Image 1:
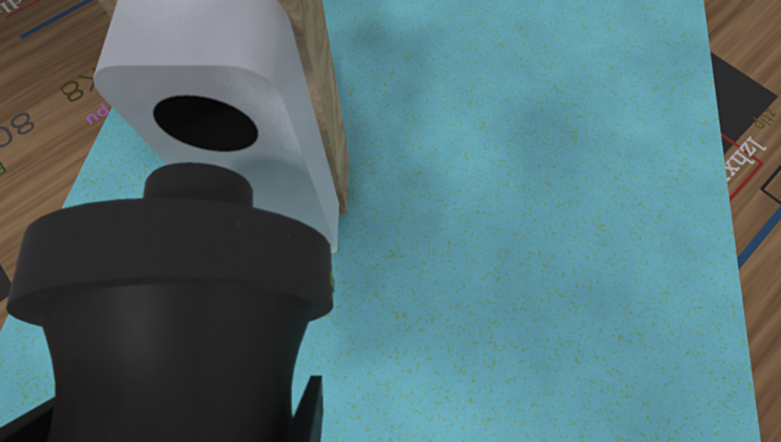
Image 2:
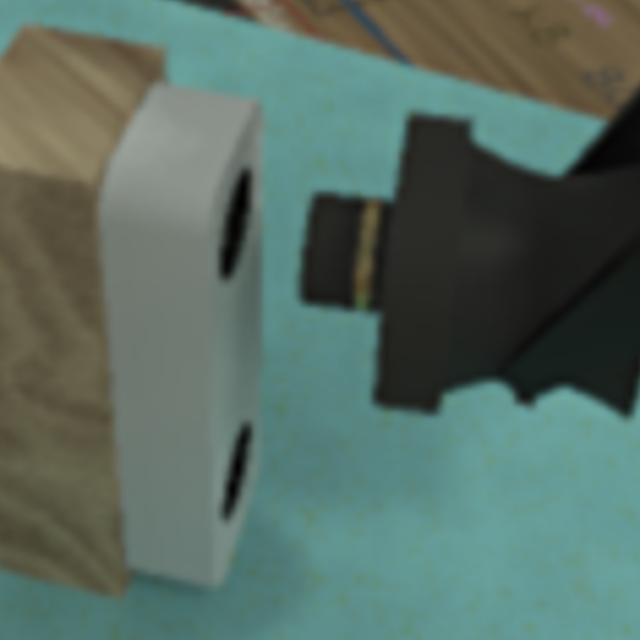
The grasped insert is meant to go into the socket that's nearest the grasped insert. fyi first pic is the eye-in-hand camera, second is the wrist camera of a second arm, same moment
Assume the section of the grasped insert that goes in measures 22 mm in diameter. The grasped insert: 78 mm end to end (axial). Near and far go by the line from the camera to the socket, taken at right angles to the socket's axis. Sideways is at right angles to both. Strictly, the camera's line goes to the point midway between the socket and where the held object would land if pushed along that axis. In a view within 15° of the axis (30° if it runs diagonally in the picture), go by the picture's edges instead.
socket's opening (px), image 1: (207, 126)
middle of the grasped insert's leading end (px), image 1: (201, 186)
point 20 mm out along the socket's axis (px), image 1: (192, 206)
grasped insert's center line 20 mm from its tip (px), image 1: (194, 273)
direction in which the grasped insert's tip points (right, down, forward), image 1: [-0.09, -0.92, 0.37]
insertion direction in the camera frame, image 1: [0.00, -0.93, 0.37]
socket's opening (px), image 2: (236, 224)
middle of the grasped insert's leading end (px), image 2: (307, 247)
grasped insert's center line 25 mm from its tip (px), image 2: (438, 263)
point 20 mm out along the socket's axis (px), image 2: (338, 244)
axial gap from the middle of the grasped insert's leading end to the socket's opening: 14.1 mm
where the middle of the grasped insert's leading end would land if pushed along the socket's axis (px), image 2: (236, 233)
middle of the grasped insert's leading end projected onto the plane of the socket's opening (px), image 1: (211, 132)
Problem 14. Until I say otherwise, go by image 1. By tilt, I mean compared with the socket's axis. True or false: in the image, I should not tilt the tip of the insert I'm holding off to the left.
True
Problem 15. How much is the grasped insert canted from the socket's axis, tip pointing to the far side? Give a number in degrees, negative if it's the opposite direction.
2
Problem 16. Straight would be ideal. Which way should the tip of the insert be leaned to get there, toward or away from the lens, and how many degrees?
Toward the lens, 2°
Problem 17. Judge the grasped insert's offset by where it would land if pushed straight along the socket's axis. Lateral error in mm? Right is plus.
1.0 mm
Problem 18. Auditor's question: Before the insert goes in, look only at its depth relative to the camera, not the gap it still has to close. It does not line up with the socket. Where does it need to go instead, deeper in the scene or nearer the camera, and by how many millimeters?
Nearer the camera, 2.1 mm
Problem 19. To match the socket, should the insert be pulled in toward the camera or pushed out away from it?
Pulled in
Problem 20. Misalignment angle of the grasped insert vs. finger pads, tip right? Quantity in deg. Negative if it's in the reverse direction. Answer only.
-5
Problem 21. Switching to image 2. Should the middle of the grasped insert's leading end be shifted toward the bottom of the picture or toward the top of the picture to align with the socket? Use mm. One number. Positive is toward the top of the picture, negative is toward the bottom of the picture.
1.7
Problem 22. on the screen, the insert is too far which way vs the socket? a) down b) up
a
